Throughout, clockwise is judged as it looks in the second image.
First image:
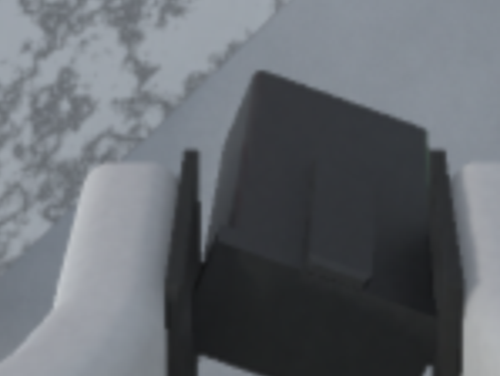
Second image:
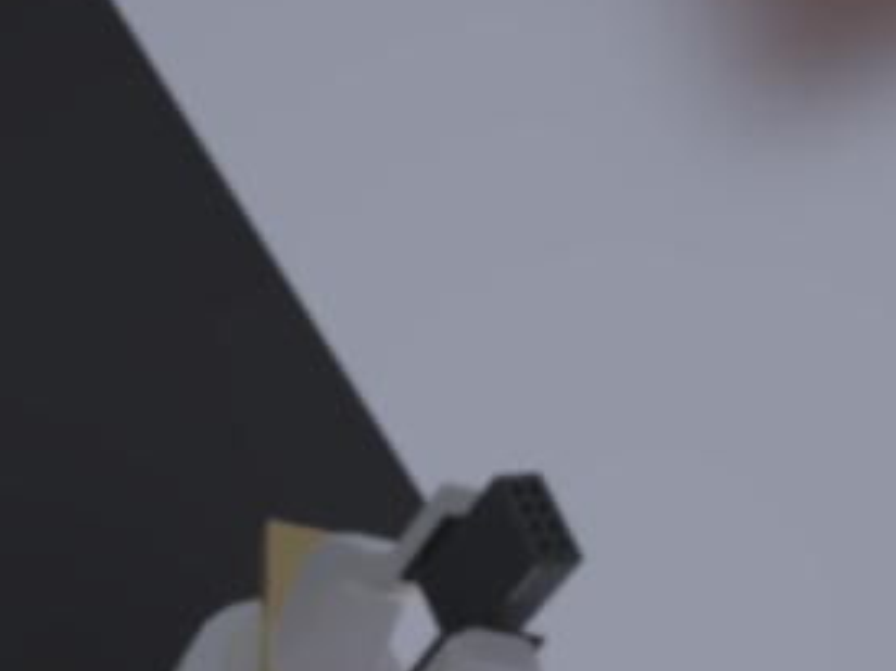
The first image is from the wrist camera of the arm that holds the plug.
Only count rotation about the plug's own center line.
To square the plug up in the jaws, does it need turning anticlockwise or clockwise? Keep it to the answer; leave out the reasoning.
Clockwise
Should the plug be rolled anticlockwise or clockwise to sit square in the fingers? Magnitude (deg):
Clockwise, 20.8°
